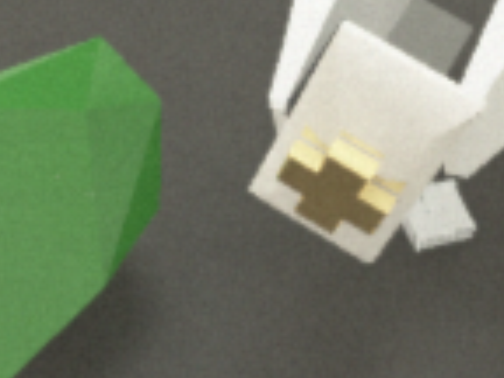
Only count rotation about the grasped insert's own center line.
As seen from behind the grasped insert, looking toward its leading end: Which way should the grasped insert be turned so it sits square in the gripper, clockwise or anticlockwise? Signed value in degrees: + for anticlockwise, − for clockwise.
-29

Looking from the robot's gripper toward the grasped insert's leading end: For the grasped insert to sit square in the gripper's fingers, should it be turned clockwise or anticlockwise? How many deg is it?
29° clockwise
